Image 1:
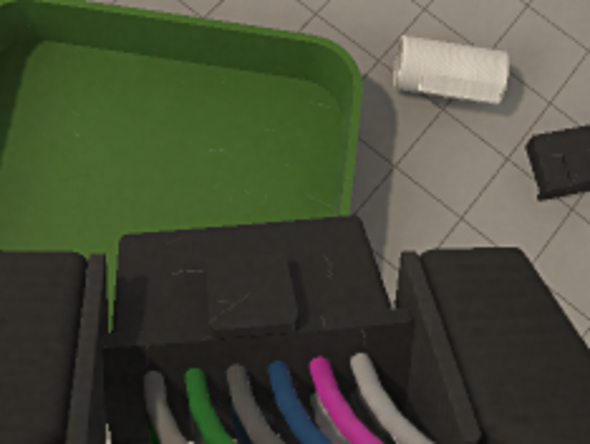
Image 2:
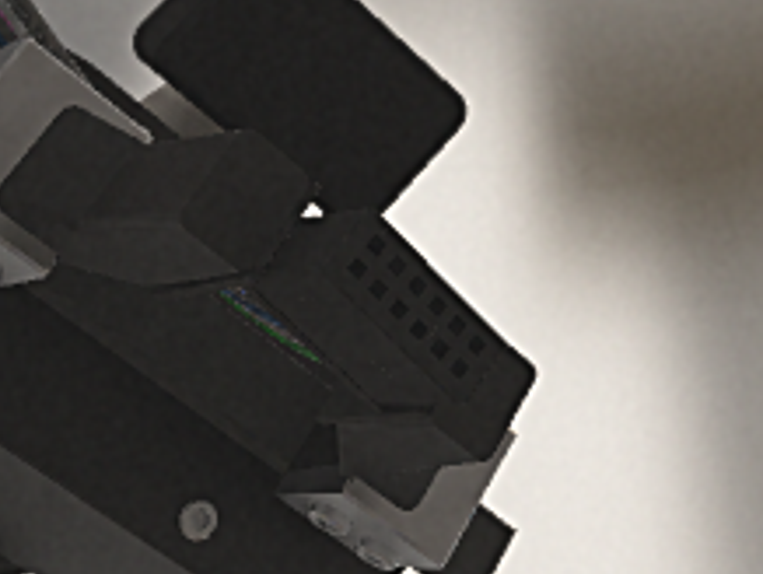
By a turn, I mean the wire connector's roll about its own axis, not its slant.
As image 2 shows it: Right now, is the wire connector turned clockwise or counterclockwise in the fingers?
clockwise
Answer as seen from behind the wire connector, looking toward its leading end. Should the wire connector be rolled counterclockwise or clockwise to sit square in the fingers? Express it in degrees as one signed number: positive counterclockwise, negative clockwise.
-5
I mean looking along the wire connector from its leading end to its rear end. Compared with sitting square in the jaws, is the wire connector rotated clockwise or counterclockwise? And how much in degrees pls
clockwise, 5 degrees
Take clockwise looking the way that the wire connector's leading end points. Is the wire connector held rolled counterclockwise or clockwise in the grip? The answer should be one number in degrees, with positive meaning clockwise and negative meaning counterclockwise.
-5
